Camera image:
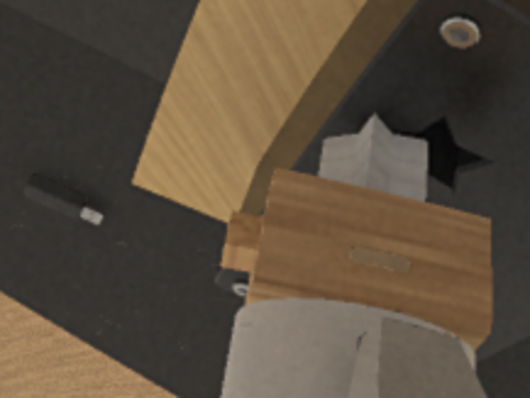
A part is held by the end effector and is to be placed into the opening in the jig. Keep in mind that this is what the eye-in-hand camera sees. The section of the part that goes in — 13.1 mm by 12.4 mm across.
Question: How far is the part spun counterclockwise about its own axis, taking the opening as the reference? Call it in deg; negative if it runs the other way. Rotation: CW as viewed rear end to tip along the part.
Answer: 12
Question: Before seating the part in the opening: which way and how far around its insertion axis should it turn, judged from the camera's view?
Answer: clockwise 12°
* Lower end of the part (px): (376, 149)
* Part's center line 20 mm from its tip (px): (364, 277)
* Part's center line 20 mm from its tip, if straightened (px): (340, 278)
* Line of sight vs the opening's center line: 49°
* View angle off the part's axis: 47°
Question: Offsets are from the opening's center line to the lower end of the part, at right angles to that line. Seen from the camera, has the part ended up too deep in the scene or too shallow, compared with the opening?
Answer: Too shallow
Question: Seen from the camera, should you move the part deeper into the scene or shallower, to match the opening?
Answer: Deeper
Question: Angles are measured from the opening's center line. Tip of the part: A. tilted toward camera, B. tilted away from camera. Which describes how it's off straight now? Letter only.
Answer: B
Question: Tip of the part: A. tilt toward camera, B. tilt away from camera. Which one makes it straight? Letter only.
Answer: A
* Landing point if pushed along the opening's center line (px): (379, 139)
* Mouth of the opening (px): (430, 157)
